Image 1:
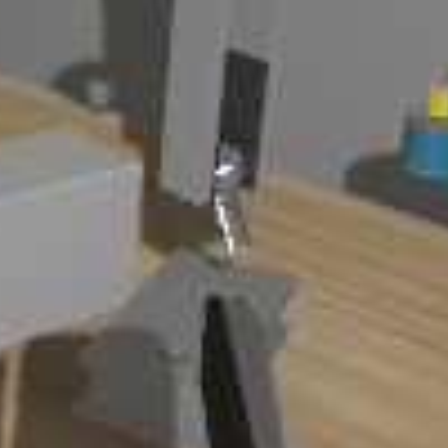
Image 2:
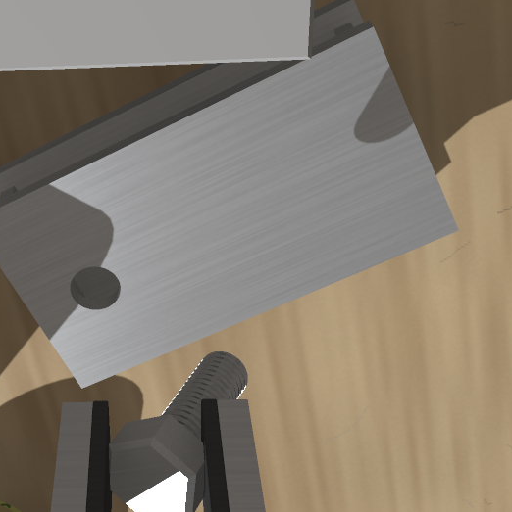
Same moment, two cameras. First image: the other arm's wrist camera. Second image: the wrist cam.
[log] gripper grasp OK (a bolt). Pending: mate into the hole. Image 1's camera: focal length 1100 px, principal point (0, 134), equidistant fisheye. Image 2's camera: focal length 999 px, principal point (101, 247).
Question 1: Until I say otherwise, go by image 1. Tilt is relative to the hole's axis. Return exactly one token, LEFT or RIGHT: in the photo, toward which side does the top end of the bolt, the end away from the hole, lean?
LEFT
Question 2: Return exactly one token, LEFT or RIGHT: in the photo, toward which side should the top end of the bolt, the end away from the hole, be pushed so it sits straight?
RIGHT
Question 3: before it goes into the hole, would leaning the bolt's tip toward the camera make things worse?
no
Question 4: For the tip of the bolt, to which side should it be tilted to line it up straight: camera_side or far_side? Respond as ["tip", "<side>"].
["tip", "camera_side"]
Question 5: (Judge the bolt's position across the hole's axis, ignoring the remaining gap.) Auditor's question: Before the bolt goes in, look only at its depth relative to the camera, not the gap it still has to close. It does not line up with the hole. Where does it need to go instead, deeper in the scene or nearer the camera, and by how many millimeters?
Nearer the camera, 16 mm
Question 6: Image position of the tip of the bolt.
(238, 244)
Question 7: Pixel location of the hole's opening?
(172, 354)
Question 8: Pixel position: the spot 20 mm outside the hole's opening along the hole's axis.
(181, 289)
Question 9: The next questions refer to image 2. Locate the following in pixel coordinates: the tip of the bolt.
(224, 372)
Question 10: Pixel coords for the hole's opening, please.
(95, 288)
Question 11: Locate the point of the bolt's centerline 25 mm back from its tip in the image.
(161, 463)
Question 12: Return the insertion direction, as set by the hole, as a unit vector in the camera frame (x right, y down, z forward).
[0.03, -0.48, 0.87]
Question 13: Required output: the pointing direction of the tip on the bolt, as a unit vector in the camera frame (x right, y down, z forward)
[0.44, -0.39, 0.81]
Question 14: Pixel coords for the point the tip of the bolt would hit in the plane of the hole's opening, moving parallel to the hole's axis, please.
(213, 282)
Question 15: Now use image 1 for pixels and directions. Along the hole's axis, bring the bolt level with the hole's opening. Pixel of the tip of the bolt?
(225, 330)
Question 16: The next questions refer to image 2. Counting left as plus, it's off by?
-21 mm
